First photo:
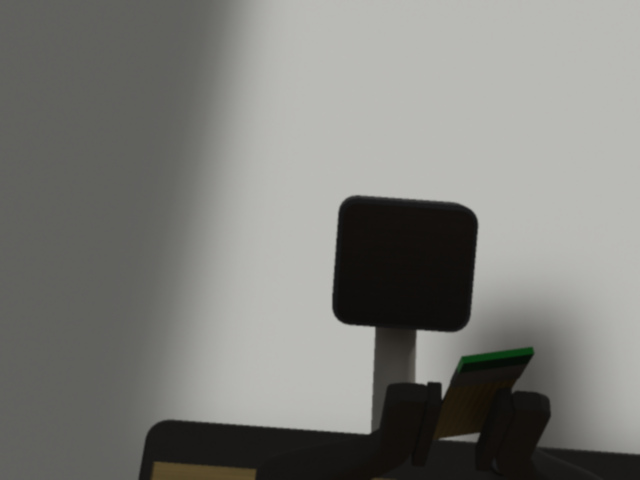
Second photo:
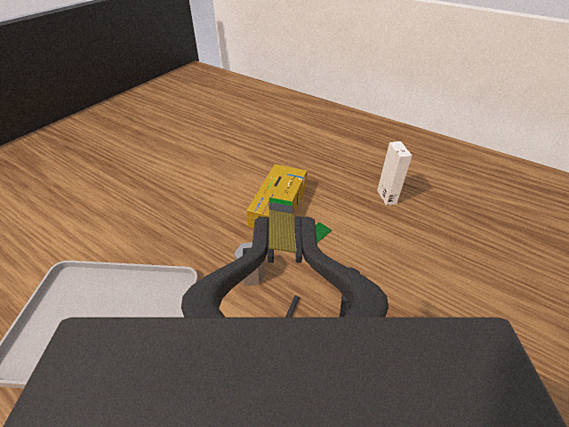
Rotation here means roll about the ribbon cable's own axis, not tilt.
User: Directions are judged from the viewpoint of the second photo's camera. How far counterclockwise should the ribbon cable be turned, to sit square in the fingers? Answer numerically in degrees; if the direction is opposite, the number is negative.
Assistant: 13.6
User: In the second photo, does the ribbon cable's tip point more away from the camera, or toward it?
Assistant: away
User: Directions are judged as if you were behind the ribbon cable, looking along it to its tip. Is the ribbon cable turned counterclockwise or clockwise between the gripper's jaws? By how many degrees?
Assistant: clockwise, 13.6°
